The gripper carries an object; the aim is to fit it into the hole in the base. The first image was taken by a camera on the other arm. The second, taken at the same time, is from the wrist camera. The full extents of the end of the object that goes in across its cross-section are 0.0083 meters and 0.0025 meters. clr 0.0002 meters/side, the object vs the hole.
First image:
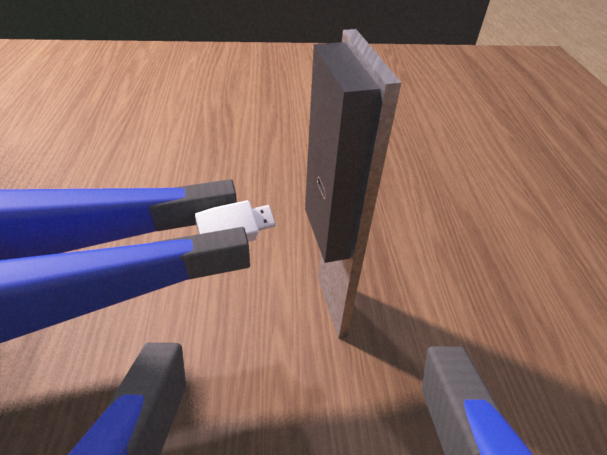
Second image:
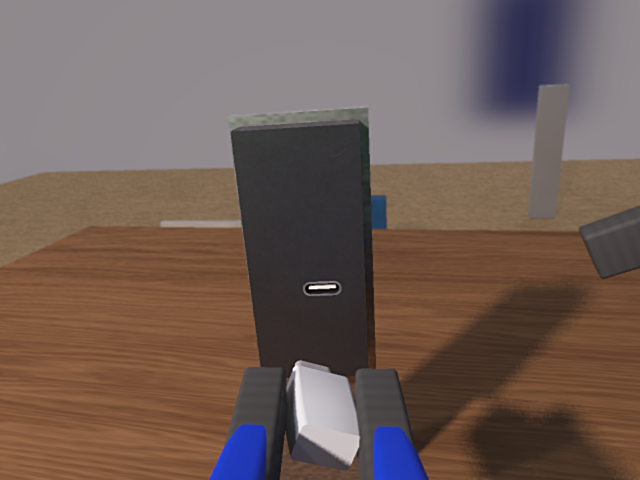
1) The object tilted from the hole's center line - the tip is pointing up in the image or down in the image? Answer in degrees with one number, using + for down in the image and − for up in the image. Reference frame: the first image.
-4.5
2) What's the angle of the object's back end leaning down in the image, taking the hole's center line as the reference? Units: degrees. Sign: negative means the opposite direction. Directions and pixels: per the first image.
4.5
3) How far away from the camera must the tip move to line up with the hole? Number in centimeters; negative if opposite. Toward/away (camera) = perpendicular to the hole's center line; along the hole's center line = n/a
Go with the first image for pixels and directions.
-0.98
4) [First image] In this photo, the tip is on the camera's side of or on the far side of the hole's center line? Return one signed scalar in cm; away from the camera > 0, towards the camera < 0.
0.98
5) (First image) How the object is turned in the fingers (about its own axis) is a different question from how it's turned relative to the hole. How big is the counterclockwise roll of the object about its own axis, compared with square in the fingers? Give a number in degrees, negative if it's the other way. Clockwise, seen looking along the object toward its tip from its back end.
-19.0
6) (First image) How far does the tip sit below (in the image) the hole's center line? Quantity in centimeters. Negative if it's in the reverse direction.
0.70
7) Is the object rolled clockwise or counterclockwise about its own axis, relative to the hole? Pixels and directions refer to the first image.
Clockwise
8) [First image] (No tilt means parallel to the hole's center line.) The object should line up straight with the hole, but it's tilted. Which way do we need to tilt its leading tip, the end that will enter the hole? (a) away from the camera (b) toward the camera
b
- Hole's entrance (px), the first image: [321, 187]
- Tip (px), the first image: [272, 215]
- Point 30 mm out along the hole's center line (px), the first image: [229, 200]
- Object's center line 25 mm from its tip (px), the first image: [199, 232]
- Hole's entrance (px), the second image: [322, 288]
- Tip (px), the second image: [312, 367]
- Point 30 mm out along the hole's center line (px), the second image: [316, 358]
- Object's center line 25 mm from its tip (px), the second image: [326, 448]
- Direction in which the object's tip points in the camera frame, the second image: [-0.11, -0.29, 0.95]
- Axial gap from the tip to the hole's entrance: 1.61 cm
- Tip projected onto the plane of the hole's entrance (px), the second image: [316, 330]
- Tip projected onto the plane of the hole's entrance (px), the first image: [317, 209]
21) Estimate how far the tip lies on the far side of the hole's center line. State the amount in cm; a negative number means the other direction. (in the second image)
1.20
